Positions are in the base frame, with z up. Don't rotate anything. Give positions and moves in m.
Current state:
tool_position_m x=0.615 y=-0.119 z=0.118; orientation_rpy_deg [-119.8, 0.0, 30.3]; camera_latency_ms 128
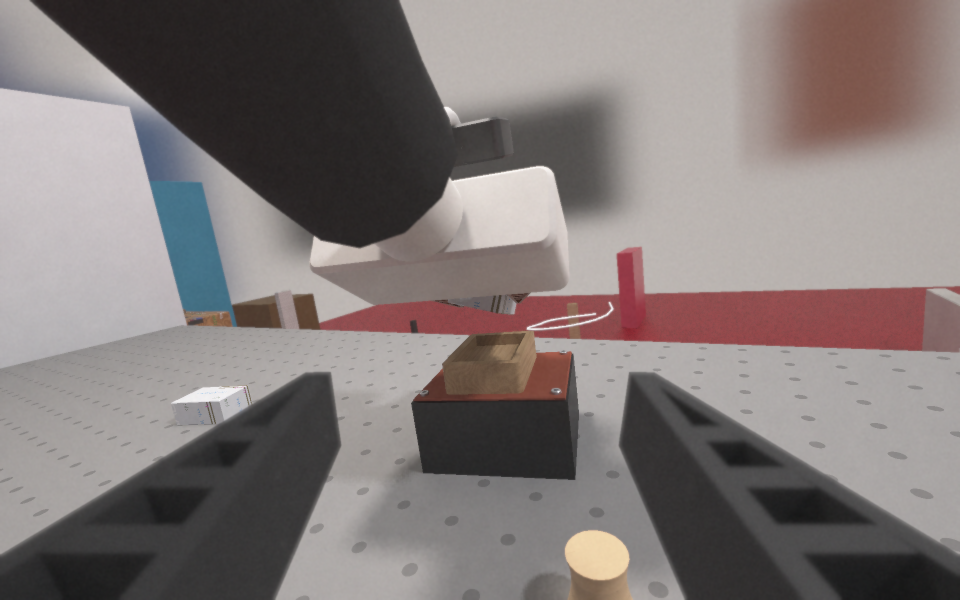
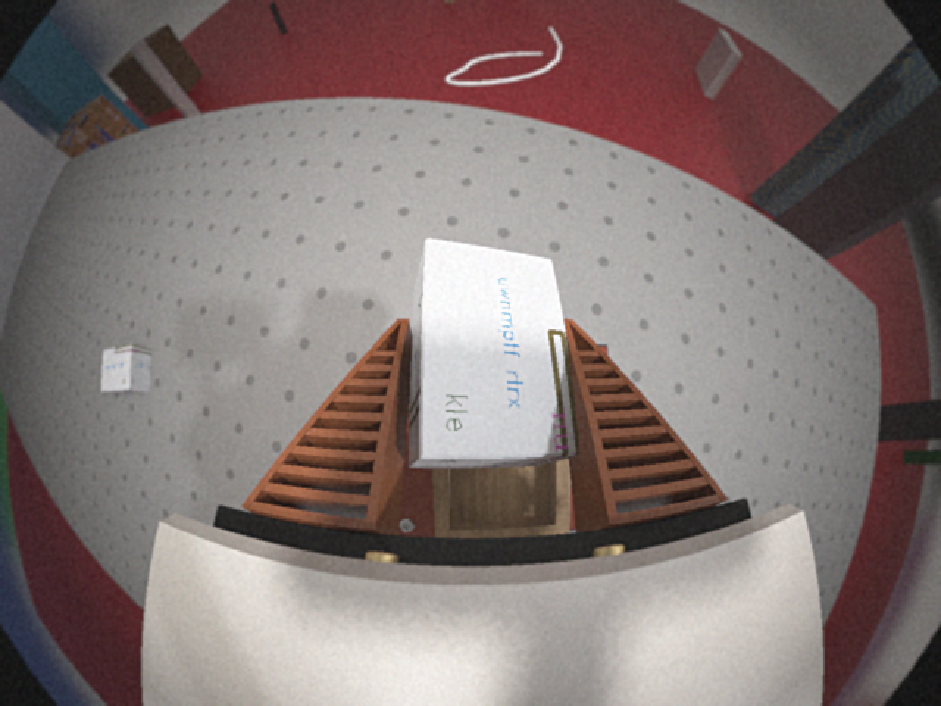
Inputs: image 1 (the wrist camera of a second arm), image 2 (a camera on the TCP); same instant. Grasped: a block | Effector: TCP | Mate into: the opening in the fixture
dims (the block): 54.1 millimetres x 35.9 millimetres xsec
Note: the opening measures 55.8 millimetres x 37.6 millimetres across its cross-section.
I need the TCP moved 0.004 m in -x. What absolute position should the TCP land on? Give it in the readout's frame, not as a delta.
x=0.611 y=-0.119 z=0.118
